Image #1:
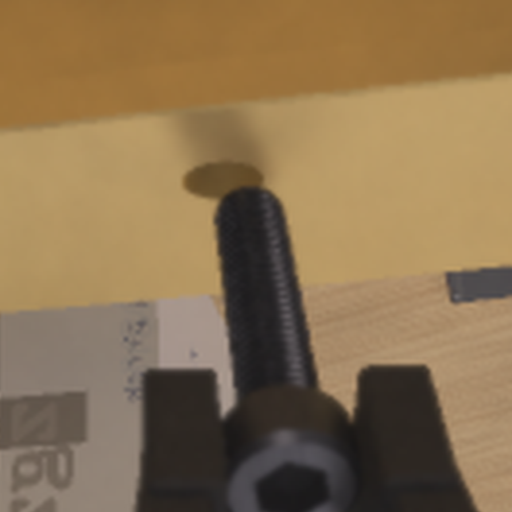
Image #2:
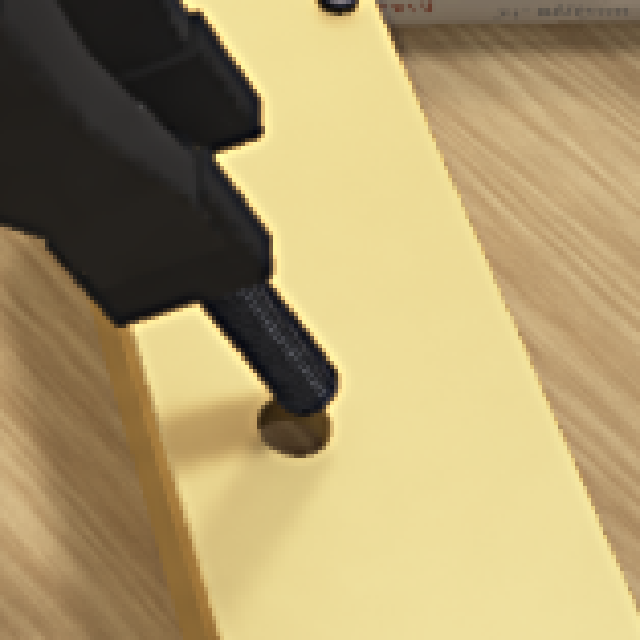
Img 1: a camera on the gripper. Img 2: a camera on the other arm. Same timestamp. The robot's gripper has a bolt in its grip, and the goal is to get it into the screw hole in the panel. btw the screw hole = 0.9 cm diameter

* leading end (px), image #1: (249, 215)
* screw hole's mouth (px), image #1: (222, 181)
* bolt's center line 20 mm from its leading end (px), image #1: (266, 324)
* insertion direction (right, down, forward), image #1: [0.00, -0.87, 0.49]
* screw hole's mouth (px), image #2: (294, 425)
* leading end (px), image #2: (311, 389)
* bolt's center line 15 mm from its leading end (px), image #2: (257, 321)
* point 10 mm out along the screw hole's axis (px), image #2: (307, 375)
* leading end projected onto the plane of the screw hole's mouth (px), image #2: (306, 405)
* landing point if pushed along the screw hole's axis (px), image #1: (247, 187)
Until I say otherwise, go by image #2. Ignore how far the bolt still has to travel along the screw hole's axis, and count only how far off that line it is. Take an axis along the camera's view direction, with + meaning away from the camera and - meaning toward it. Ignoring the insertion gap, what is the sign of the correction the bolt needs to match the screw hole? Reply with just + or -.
-
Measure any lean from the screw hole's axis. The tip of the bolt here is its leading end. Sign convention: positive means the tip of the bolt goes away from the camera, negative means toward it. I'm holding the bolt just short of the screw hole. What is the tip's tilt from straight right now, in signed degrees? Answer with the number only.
9.5
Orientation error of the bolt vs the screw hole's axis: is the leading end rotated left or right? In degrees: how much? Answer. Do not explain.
30.6° right
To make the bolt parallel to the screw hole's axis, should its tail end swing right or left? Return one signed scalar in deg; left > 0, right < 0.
-30.6
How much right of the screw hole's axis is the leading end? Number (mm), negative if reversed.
1
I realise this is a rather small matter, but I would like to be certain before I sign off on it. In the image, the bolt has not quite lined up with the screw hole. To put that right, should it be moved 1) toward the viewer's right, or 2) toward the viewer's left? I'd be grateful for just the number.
2
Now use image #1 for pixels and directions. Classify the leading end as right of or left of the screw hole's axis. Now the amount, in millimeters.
3 mm right
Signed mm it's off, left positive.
-3 mm
